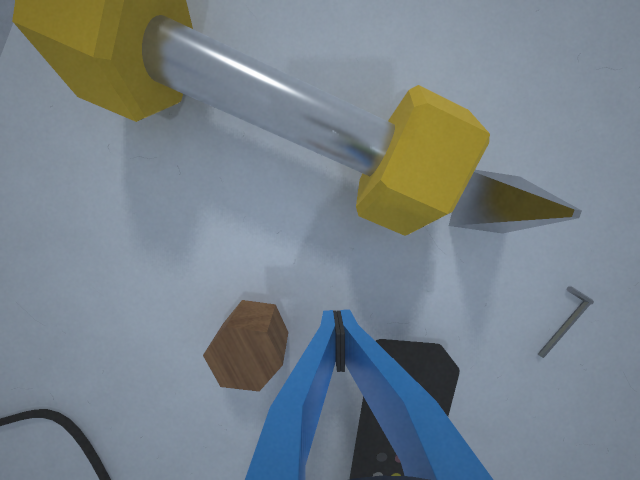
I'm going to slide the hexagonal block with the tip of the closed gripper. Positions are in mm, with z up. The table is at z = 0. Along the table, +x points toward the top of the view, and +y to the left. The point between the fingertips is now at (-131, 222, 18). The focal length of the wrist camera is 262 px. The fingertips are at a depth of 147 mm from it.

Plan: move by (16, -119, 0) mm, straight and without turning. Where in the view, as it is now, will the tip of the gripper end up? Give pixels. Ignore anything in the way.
(550, 299)

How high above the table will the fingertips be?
18 mm

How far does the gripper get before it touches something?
All the way

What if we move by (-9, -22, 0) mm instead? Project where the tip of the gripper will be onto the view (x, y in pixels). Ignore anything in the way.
(374, 340)

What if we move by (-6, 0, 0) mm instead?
(336, 336)
